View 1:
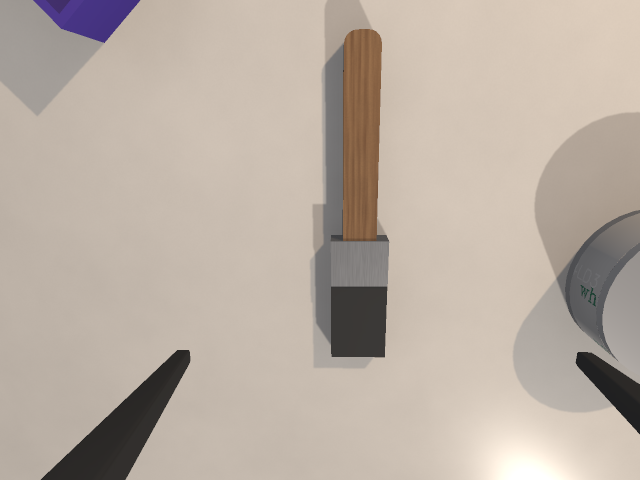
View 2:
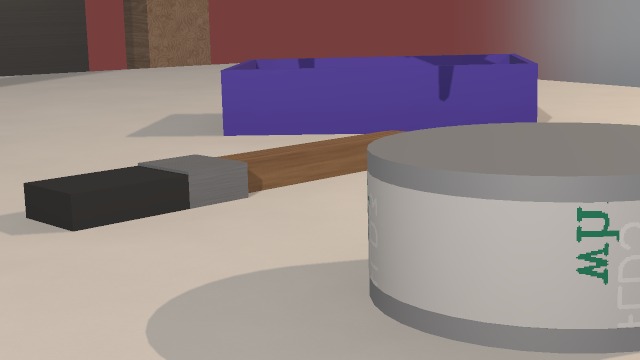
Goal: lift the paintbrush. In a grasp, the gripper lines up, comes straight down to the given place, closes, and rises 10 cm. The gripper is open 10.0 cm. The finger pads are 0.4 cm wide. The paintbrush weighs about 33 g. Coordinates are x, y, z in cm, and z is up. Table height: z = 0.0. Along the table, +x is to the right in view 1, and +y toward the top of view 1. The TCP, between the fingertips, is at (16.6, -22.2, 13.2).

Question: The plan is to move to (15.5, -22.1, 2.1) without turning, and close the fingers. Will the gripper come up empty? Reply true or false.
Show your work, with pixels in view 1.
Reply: Open fingertips: (239, 236) and (433, 235)
Their height above the table: 2.1 cm
Way in: clear.
Between the pads: nothing. They close 0.9 cm short of it.
Answer: true

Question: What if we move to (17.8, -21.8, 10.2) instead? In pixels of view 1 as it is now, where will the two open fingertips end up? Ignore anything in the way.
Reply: (255, 295) and (565, 295)
